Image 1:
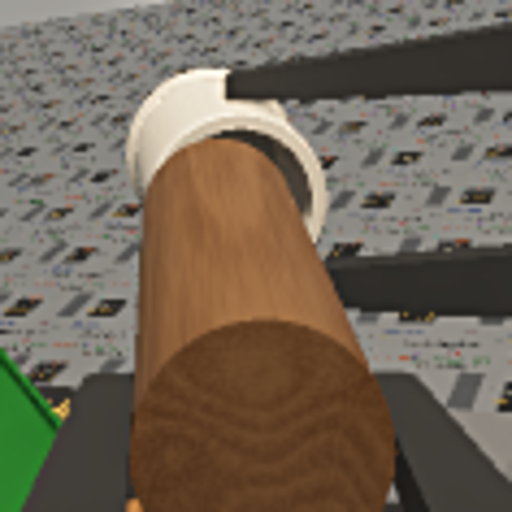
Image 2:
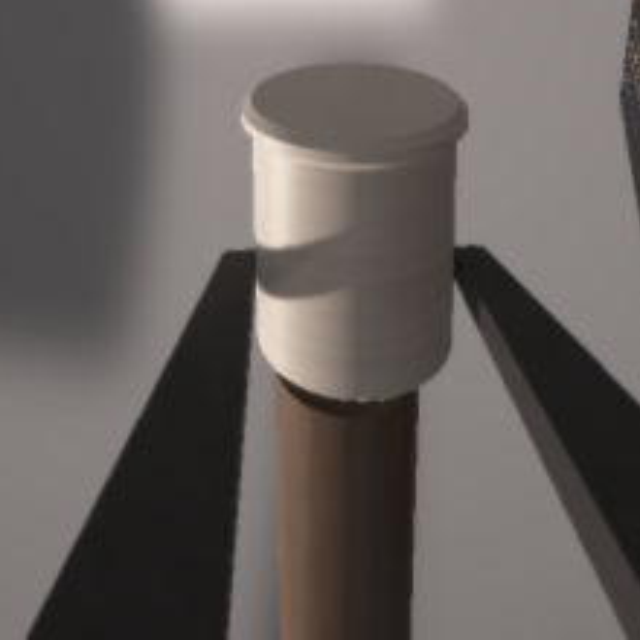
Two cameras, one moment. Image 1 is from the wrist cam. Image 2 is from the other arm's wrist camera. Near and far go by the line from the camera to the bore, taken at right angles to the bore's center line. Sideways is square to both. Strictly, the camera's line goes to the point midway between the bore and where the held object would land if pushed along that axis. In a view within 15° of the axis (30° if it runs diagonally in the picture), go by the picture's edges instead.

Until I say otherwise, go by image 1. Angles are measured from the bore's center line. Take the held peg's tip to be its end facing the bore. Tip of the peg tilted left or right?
Right
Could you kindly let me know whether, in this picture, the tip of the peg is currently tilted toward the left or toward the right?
The tip is tilted toward the right.
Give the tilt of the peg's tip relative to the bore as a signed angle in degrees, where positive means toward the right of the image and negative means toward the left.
+4°
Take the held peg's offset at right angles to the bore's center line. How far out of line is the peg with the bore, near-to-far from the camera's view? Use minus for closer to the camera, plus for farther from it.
-2.7 mm
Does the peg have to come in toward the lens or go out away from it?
out
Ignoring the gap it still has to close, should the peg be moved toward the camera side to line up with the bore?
No
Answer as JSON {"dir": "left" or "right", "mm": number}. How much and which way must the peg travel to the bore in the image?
{"dir": "right", "mm": 3.5}
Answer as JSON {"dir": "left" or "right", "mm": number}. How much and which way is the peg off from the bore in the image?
{"dir": "left", "mm": 3.5}
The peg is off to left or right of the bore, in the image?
Left
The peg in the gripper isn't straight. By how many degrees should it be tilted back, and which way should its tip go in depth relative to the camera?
2°, tip toward the camera
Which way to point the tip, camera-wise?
Toward the camera.
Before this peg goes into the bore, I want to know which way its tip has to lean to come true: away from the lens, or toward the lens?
Toward the lens
